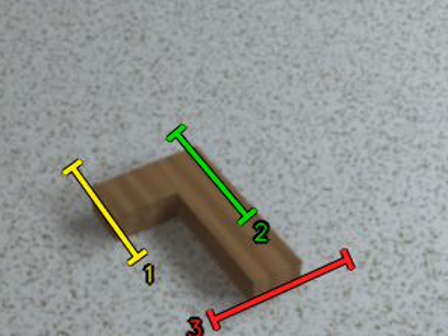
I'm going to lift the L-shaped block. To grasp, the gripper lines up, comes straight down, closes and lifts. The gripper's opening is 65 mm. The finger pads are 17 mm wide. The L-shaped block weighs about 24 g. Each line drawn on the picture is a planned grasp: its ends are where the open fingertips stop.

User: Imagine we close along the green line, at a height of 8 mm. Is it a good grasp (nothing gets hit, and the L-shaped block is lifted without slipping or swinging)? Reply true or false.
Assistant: false
